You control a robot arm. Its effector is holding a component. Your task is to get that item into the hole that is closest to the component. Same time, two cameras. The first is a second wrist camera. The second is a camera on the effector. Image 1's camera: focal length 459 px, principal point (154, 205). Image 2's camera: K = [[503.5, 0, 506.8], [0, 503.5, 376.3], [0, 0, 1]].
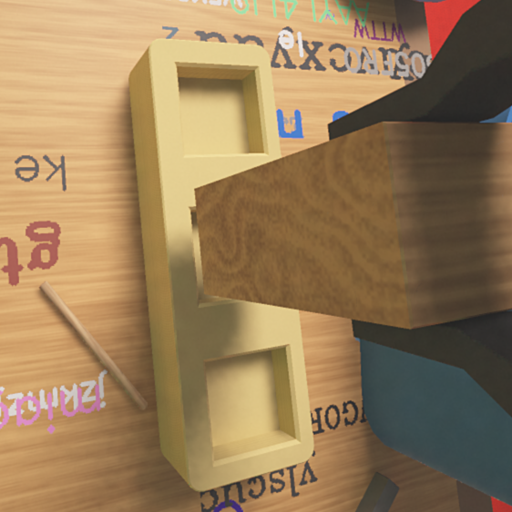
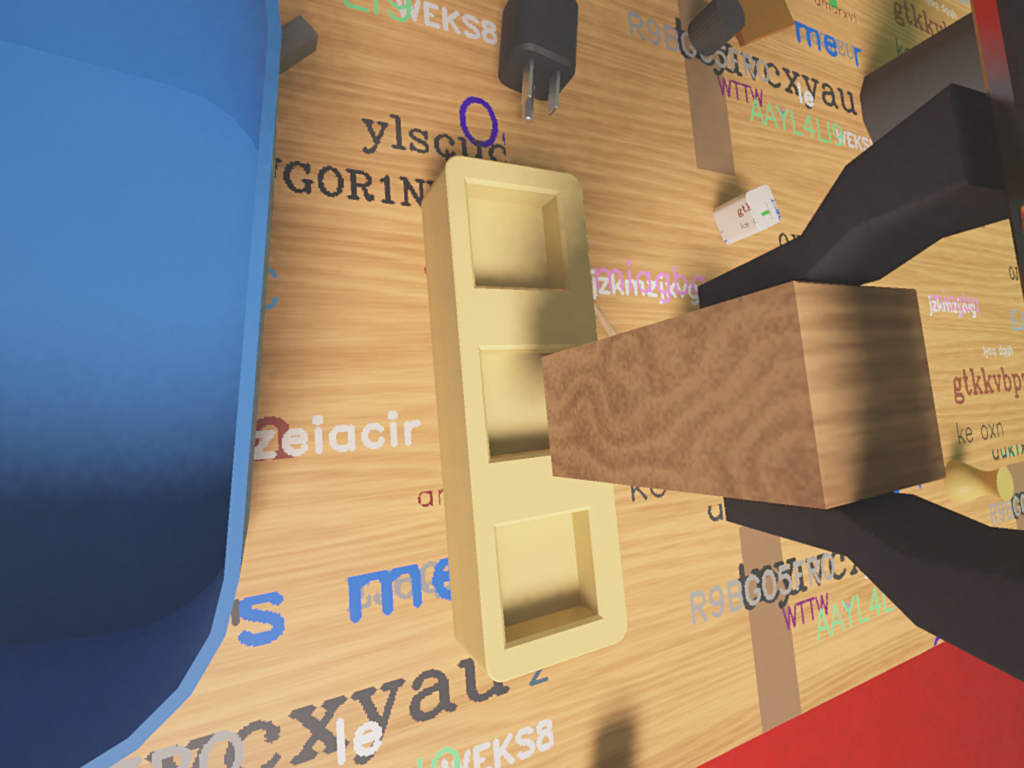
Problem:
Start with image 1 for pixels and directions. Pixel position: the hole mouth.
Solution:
(237, 252)

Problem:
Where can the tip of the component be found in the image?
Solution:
(245, 236)

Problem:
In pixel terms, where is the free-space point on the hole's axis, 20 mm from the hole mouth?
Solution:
(264, 251)

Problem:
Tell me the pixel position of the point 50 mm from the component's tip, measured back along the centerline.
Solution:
(345, 227)

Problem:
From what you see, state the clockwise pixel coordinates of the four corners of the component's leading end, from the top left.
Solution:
(194, 189), (281, 185), (292, 281), (204, 292)

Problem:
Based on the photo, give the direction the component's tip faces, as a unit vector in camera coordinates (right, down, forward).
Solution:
[-0.32, 0.11, 0.94]

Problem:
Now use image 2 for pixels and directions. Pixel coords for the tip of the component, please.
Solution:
(594, 411)

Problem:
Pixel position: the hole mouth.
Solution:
(535, 400)

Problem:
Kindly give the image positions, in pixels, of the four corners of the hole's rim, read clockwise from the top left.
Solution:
(482, 349), (573, 347), (583, 447), (491, 459)

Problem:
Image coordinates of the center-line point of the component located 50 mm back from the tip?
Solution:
(722, 400)

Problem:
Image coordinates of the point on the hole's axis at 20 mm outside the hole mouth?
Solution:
(565, 395)

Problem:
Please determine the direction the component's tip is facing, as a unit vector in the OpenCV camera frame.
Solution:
[-0.43, 0.12, 0.89]

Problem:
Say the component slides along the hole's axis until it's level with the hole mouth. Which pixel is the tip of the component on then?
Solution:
(558, 415)

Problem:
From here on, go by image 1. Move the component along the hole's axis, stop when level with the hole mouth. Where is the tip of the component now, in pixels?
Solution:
(216, 239)

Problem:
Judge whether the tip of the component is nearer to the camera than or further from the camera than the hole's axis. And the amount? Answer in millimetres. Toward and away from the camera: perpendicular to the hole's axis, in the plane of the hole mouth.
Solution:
nearer, 9.1 mm

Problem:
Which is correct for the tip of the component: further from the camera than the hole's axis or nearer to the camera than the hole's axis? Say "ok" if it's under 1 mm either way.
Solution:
nearer

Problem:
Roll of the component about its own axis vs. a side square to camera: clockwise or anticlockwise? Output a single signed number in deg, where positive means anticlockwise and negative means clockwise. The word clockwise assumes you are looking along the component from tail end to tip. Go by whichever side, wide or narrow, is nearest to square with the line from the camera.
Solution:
0
